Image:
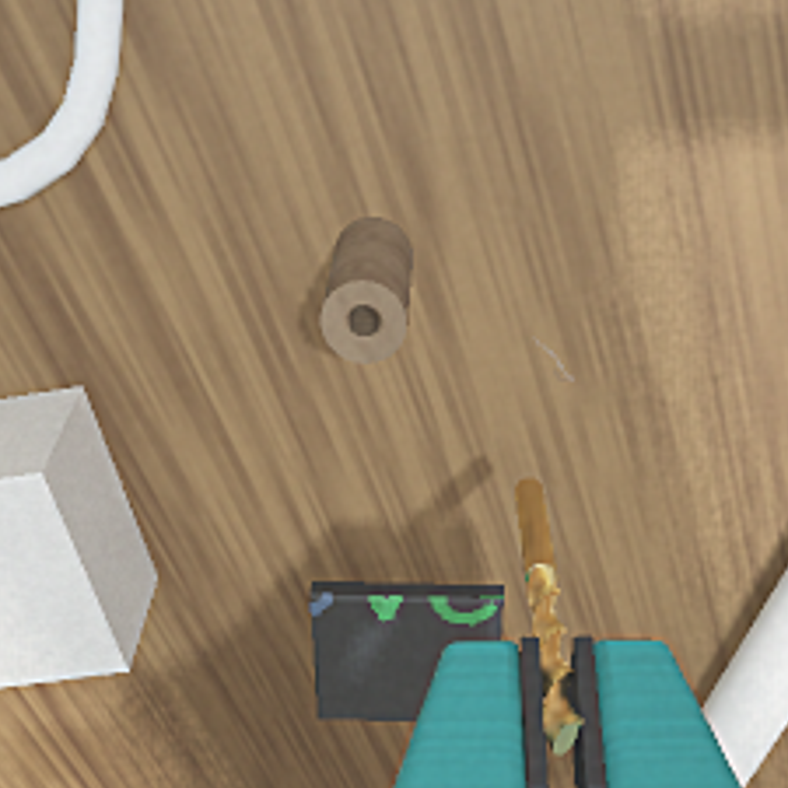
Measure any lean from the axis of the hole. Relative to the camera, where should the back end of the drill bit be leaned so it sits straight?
Away from the camera
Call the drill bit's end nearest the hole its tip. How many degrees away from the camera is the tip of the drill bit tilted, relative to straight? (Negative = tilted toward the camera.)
11°
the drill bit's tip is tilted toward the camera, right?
no
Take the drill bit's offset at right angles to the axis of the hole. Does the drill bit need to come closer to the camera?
Yes.
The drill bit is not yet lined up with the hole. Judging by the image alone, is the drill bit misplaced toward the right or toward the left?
Toward the right
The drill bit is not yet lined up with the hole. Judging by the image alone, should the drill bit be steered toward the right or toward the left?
Toward the left
